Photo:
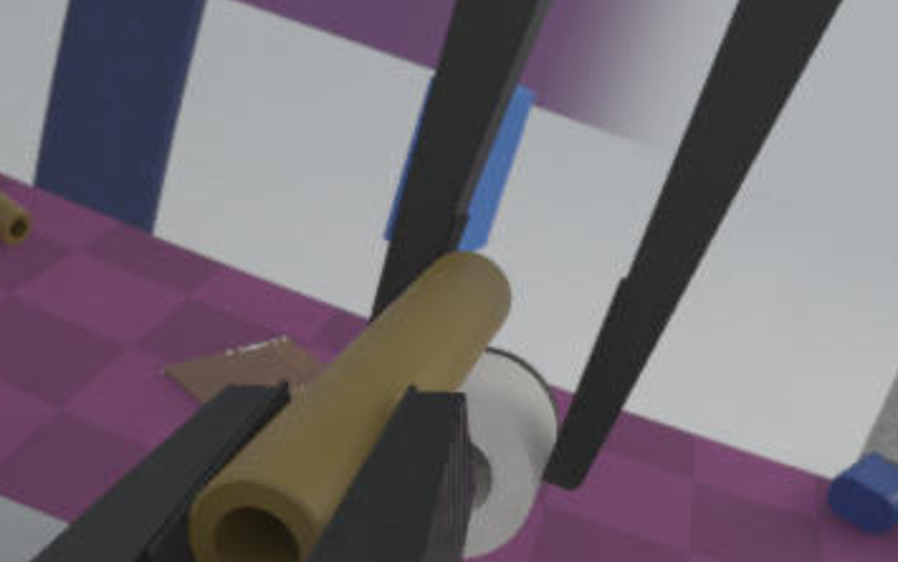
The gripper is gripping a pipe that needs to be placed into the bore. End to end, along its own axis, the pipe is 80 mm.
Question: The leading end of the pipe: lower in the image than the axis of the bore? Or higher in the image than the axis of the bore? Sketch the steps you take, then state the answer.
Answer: Tip at [466, 295], bore at [447, 479]
Gap along the axis ≈ 1.4 mm
Pushed straight in, it lands at [468, 293]
Its miss has a component of 186.7 px toward the top of the picture
Scale that way ≈ 6.47 px/mm
Offset = 186.7 / 6.47 = 28.9 mm
Answer: higher

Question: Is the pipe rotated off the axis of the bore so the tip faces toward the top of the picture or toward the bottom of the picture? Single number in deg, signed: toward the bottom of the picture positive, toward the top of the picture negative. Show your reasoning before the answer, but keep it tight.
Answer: Tip at [466, 295]
50 mm back along its center line: [361, 421]
If it were straight, that would be at [364, 401]
The difference has a component of 19.8 px toward the bottom of the picture
At about 9.07 px/mm, that's 19.8 / 9.07 = 2.2 mm
Its tail end leans asin(2.2 / 50) = 3° that way, so its tip points toward the top of the picture
Answer: -3

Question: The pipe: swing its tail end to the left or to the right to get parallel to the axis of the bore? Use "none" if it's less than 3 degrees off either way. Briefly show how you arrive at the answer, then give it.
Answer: Tip at [466, 295]
50 mm back along its center line: [361, 421]
If it were straight, that would be at [364, 401]
The difference has a component of 5.0 px to the left
At about 9.0 px/mm, that's 5.0 / 9.0 = 0.6 mm
Its tail end leans asin(0.6 / 50) = 1° that way, so its tip points to the right
Answer: none

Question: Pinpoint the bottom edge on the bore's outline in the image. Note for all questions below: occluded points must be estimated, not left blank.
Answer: [450, 520]

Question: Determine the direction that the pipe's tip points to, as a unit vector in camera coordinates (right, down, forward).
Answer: [0.03, -0.20, 0.98]

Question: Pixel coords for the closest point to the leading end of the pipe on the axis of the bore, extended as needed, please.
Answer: [445, 482]
